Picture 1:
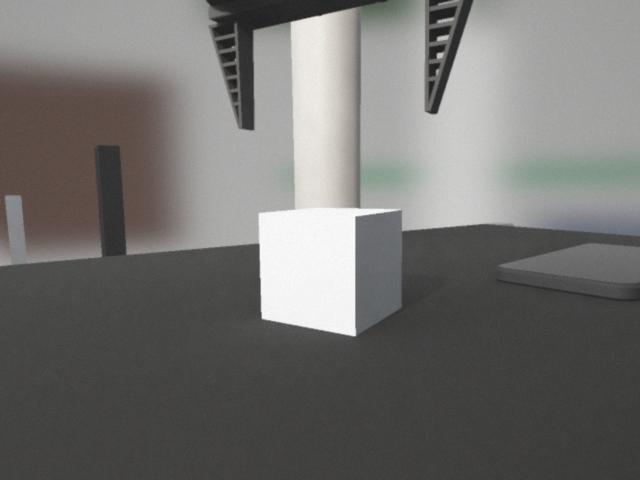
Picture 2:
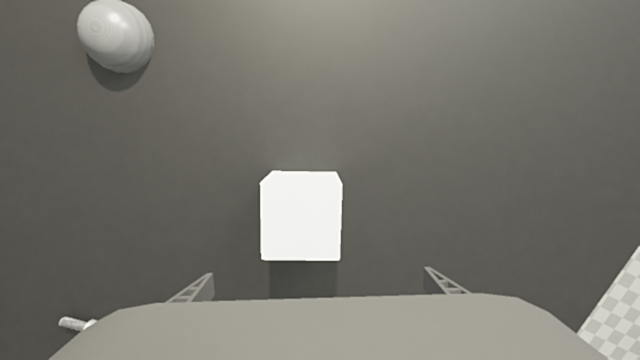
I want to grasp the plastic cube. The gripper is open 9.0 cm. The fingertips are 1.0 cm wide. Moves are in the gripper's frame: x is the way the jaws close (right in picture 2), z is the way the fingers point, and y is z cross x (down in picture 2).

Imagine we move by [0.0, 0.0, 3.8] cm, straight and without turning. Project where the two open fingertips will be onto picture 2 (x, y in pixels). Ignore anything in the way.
[237, 248] and [398, 243]

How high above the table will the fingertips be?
4.5 cm

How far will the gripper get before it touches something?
All the way

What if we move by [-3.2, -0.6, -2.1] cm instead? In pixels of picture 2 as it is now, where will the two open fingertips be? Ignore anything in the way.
[98, 303] and [355, 296]

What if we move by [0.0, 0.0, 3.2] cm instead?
[234, 252] and [401, 247]

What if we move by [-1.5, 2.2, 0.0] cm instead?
[183, 331] and [387, 324]
